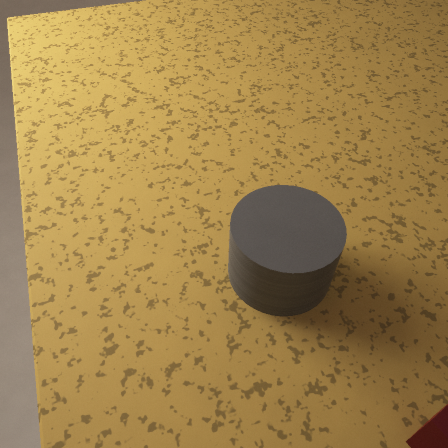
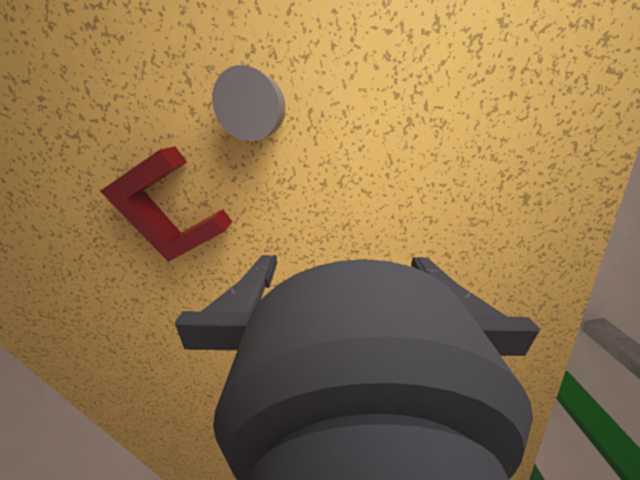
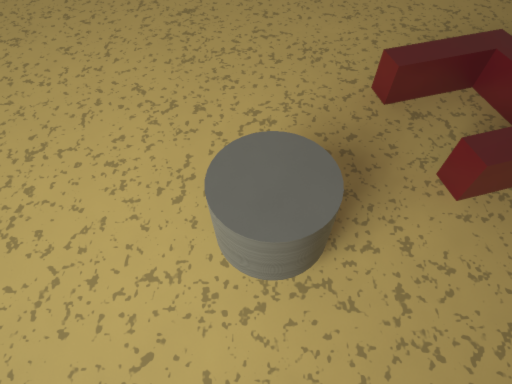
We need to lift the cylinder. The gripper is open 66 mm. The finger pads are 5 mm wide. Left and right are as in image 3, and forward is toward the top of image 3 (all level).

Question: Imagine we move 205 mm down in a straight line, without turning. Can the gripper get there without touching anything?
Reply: Yes
